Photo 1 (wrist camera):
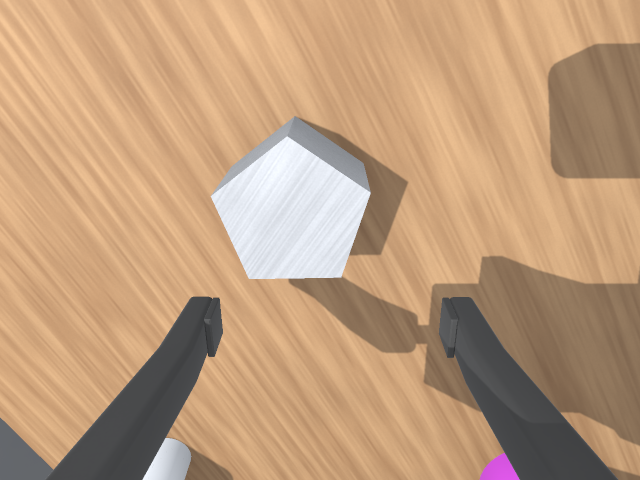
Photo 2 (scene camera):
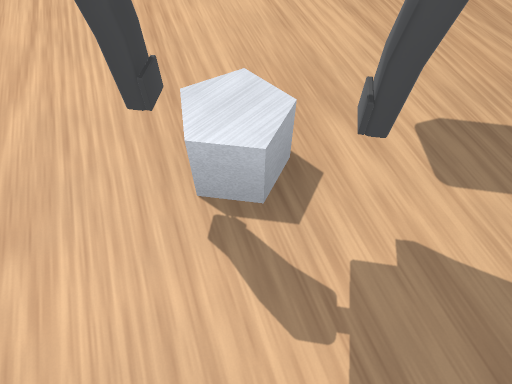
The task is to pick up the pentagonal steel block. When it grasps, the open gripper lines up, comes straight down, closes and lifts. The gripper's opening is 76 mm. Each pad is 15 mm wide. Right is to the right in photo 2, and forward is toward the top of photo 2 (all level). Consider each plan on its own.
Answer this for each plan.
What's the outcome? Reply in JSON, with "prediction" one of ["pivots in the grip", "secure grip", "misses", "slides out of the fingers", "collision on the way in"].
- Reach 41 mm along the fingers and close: {"prediction": "slides out of the fingers"}
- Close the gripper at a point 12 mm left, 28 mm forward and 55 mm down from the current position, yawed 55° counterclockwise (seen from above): {"prediction": "secure grip"}
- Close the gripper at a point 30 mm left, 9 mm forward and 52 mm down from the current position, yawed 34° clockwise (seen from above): {"prediction": "slides out of the fingers"}
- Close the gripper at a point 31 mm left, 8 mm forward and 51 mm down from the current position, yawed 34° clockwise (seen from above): {"prediction": "slides out of the fingers"}
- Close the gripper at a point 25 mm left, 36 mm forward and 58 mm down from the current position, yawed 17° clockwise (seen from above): {"prediction": "collision on the way in"}
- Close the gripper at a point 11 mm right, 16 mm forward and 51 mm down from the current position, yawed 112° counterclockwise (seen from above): {"prediction": "collision on the way in"}
